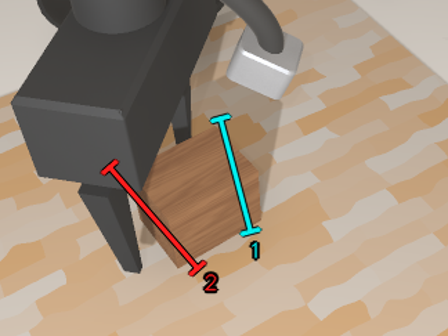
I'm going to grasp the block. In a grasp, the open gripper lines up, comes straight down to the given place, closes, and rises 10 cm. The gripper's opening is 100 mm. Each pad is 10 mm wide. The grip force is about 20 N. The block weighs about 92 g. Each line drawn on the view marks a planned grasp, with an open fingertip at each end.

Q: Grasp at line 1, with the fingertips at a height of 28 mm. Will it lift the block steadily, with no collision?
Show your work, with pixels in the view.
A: Open fingertips: (220, 118) and (250, 231)
Way in: clear.
The fingers overlap it by 21 mm from their tips.
They meet a corner or a slope.
That's too steep for friction to hold.
Answer: No.
